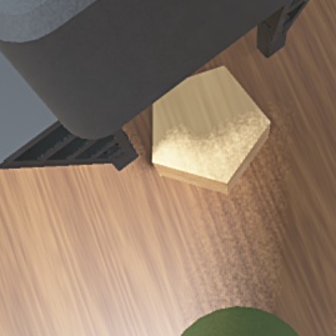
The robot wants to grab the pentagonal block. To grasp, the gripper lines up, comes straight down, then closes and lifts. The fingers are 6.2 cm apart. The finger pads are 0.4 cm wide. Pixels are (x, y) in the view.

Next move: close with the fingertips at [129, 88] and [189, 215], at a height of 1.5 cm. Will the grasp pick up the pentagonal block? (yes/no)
no
